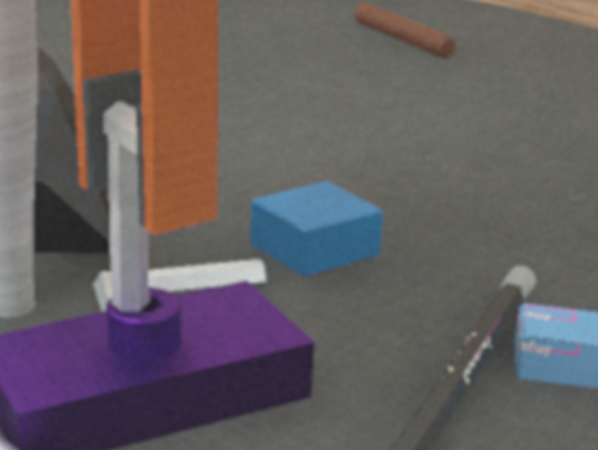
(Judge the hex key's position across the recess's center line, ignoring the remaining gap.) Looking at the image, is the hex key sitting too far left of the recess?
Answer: Yes

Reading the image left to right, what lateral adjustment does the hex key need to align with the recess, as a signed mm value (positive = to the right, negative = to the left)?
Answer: +2.7 mm

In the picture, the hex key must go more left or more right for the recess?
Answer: More right

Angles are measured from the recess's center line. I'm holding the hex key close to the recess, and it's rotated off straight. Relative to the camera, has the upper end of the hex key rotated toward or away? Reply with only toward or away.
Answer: toward
